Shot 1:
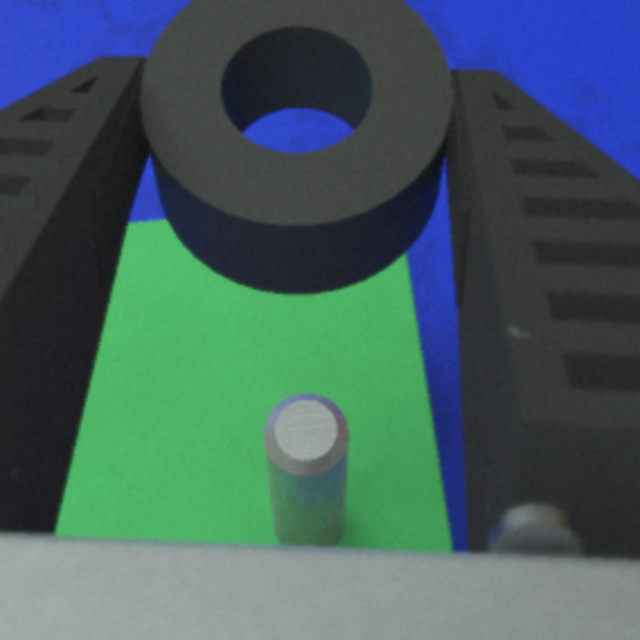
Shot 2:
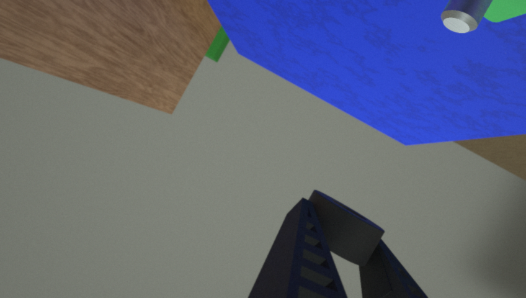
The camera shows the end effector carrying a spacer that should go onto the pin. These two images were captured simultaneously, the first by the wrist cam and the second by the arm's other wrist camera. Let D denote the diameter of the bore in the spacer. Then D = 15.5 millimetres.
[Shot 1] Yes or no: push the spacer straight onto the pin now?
Yes. It's lined up and straight, so slide it straight on.
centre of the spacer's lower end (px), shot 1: (299,166)
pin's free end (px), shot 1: (306,429)
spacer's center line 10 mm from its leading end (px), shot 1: (297,116)
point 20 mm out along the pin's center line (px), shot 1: (304,383)
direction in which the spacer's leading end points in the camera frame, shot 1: [-0.01, 0.56, 0.83]
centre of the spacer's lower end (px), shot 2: (348,209)
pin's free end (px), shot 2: (456,25)
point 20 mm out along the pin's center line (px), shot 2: (430,69)
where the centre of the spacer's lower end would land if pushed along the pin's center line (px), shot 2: (455,24)
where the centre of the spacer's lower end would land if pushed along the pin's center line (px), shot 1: (308,431)
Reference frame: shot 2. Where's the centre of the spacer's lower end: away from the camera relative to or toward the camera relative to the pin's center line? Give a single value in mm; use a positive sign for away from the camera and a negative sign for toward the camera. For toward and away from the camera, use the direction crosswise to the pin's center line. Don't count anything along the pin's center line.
-0.4
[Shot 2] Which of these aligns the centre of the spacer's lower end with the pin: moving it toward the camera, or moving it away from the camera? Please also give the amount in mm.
away, 0.4 mm
